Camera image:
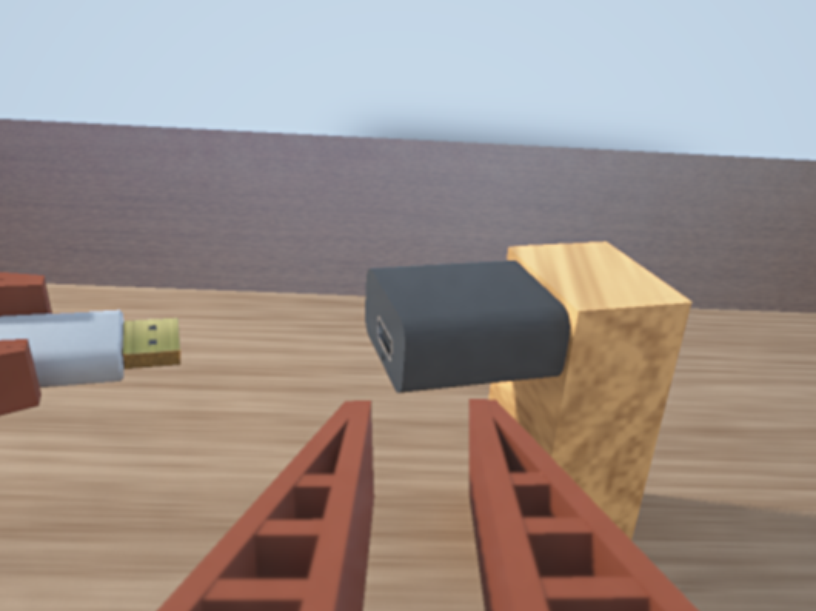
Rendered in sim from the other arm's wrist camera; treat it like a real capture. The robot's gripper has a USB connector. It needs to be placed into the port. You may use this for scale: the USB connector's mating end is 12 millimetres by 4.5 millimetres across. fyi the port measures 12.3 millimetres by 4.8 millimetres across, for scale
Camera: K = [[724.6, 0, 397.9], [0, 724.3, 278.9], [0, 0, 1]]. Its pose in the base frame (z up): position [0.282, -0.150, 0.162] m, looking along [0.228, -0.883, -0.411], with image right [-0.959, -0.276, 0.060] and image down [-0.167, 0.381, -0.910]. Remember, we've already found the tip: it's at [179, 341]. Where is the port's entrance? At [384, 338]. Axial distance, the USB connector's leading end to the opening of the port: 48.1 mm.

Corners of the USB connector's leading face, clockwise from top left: [178, 317], [180, 349], [181, 365], [178, 332]
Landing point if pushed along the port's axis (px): [385, 324]
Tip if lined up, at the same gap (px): [180, 355]

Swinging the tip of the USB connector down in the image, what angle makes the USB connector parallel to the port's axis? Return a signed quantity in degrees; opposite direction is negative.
-0.7

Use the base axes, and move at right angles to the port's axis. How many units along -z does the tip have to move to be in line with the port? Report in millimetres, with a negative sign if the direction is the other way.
3.7

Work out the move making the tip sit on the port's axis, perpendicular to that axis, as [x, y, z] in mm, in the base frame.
[0.0, 0.0, -3.7]

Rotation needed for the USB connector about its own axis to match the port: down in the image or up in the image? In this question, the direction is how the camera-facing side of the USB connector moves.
Up

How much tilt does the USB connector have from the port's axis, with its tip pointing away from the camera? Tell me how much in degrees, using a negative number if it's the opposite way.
2.3

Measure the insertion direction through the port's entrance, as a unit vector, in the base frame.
[-0.85, -0.53, 0.00]

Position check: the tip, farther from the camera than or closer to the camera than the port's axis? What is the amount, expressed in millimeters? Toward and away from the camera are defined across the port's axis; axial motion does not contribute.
Closer, 1.8 mm
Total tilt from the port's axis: 2.3°
